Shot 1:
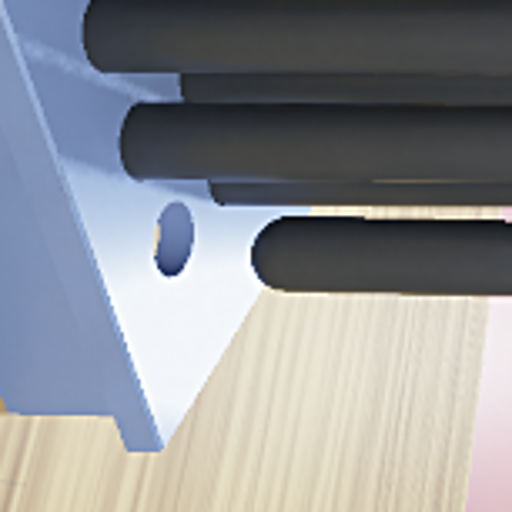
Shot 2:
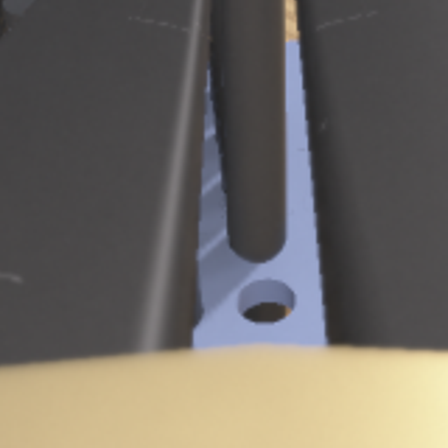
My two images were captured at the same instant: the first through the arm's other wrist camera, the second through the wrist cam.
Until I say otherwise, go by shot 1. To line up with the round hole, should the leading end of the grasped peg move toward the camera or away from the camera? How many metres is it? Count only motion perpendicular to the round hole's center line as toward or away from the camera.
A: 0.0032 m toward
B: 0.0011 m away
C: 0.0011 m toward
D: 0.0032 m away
D

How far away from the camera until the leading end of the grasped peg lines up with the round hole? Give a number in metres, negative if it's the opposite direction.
0.0032

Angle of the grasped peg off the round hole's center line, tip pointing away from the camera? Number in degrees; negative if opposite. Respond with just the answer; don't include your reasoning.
-3.9

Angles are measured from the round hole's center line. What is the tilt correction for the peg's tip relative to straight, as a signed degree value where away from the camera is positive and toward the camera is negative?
+3.9°
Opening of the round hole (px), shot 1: x=174, y=239
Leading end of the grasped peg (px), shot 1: x=253, y=252
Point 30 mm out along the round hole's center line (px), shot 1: x=426, y=242
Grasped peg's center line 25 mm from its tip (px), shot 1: x=474, y=257
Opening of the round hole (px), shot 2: x=265, y=300
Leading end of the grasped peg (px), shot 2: x=257, y=256
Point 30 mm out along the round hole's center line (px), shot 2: x=253, y=130
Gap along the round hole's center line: 0.0112 m
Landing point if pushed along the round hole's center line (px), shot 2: x=262, y=318
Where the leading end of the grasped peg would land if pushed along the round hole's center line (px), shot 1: x=158, y=251

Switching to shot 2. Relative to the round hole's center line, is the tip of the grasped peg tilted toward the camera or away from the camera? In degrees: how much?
Toward, 2.8 degrees

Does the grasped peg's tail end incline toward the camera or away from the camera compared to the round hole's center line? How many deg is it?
Away, 2.8 degrees
